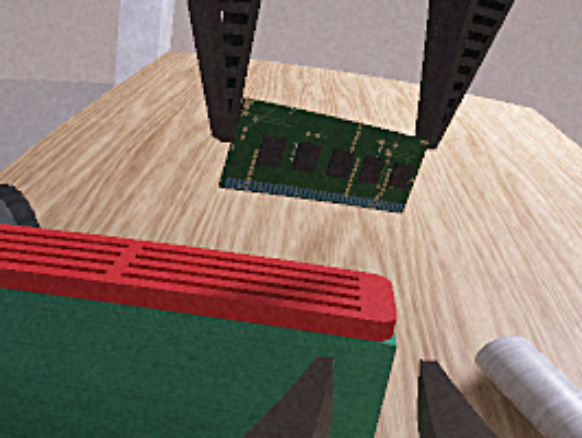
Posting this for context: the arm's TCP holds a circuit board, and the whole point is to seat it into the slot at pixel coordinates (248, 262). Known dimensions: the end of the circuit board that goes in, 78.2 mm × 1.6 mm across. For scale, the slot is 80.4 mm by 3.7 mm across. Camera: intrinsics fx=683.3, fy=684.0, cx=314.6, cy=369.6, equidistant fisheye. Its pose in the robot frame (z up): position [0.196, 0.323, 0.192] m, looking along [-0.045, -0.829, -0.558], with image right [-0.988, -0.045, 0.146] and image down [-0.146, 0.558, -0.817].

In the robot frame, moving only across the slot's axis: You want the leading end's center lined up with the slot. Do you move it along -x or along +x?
+x

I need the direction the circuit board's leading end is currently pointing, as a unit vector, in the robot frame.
[0.16, 0.09, -0.98]

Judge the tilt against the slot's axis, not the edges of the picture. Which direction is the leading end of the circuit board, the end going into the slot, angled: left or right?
left

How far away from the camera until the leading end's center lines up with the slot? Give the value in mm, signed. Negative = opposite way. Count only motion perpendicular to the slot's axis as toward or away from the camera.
-3

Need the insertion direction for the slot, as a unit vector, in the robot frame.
[0.00, 0.08, -1.00]

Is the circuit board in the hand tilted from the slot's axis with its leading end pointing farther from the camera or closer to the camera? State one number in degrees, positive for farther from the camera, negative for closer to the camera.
-0.3

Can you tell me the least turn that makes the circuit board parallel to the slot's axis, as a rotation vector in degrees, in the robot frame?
[-1, 9, 1]

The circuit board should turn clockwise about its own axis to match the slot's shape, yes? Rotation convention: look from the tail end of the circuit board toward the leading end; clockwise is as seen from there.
yes

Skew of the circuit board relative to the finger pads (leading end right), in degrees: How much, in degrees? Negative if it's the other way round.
-8.1

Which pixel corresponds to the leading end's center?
(318, 200)

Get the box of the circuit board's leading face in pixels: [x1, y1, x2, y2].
[222, 187, 399, 213]

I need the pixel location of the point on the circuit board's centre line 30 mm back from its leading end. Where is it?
(345, 120)

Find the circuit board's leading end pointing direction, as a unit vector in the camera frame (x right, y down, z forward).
[-0.30, 0.83, 0.47]

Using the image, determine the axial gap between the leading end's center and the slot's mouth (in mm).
26 mm

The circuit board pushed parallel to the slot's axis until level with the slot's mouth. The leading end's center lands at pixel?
(307, 267)
